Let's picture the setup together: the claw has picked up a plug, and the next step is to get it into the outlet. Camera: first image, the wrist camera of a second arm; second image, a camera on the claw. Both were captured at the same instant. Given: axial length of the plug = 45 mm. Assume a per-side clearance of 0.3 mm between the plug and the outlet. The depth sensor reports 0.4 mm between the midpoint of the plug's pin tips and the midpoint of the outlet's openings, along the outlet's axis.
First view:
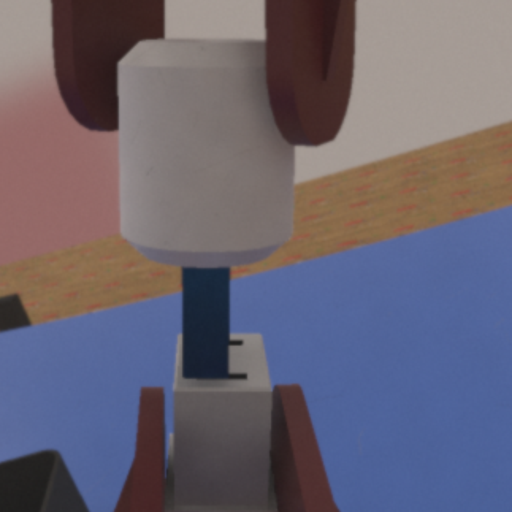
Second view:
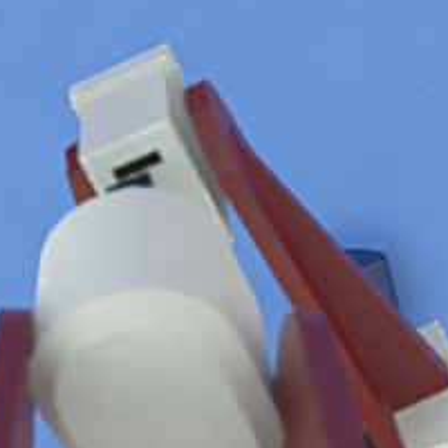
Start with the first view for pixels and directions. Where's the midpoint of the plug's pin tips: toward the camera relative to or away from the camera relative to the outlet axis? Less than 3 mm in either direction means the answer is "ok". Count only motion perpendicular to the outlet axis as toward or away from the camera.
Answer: ok
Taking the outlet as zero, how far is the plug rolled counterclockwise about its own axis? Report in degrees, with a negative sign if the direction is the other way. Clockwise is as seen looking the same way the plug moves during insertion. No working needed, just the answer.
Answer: -1.7
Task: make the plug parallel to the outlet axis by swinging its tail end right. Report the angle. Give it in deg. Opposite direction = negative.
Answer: 0.0
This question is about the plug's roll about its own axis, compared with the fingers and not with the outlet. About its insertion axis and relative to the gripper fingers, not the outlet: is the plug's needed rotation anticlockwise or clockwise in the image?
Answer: clockwise
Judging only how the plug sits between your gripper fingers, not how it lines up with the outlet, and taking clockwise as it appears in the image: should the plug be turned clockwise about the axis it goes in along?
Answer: Yes
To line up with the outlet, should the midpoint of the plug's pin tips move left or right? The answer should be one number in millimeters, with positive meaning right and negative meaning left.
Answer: 2.1
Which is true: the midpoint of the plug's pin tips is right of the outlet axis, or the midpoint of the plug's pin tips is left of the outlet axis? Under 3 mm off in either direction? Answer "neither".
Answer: neither
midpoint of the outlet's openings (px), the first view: [221, 358]
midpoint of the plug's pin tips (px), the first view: [206, 359]
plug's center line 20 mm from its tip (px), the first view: [207, 224]
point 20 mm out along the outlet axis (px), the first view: [222, 225]
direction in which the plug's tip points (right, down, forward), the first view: [0.00, 0.99, 0.15]
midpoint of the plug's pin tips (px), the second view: [149, 220]
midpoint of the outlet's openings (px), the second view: [158, 203]
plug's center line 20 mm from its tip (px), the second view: [153, 299]
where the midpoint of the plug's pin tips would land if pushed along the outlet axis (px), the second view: [149, 218]
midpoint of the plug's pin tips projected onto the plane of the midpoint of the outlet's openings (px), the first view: [206, 362]
